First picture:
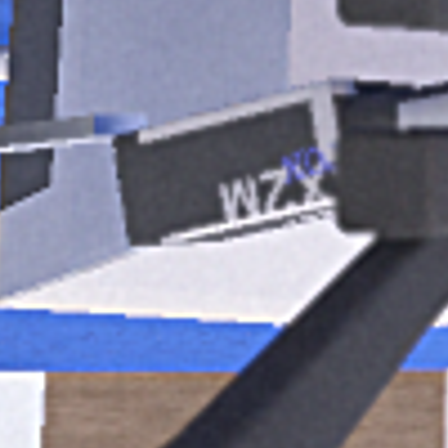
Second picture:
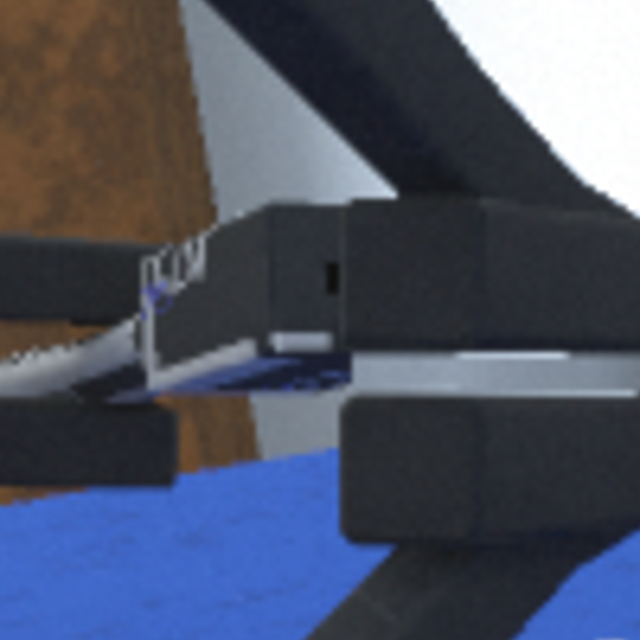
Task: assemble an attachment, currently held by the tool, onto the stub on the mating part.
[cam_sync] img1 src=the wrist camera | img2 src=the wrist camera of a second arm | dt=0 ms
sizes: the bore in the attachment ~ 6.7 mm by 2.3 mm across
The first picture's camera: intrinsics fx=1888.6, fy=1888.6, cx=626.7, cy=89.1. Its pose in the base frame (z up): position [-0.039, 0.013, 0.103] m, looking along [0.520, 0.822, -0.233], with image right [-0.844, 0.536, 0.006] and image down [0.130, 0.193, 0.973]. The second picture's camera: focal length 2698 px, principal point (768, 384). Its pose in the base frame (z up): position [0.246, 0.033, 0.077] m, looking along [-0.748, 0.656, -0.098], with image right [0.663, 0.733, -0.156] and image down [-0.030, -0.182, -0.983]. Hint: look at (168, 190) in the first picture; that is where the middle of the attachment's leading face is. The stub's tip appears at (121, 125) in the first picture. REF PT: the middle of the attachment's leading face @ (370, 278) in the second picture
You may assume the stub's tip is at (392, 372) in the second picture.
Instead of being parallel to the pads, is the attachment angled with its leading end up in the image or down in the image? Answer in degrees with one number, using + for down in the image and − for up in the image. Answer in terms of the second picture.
-13
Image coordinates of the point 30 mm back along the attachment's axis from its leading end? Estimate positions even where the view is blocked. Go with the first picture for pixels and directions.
(444, 122)
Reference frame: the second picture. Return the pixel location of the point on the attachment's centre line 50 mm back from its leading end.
(114, 370)
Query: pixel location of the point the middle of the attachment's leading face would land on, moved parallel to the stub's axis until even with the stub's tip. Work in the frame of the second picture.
(407, 276)
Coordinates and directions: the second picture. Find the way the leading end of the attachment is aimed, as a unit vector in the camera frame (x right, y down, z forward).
[0.55, -0.12, -0.83]
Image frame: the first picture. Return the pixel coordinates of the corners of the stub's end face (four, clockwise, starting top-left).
(93, 114), (146, 114), (147, 136), (95, 136)
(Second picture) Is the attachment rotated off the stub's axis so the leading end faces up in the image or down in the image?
up
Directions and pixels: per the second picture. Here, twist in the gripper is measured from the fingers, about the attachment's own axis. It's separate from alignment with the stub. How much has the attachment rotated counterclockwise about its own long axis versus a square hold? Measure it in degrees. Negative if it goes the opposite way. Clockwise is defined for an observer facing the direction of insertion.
-2
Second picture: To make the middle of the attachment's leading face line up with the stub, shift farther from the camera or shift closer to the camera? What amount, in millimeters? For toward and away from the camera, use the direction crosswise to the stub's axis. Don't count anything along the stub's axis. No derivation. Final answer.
closer, 1.4 mm
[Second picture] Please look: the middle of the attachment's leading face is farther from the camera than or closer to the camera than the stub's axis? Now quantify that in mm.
farther, 1.4 mm
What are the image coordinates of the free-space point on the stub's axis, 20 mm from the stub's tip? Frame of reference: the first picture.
(279, 106)
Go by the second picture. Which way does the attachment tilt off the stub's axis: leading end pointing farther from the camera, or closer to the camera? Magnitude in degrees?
closer, 8°
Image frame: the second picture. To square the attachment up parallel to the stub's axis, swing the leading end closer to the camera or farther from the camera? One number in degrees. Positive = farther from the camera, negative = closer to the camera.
8
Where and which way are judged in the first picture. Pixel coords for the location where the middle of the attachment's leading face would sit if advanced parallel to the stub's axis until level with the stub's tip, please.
(134, 193)
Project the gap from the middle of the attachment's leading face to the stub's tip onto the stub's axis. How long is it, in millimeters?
4.5 mm
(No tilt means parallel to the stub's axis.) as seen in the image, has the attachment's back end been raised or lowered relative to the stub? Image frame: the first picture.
it's been raised.
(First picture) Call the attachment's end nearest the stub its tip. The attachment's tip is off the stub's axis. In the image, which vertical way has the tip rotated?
Down
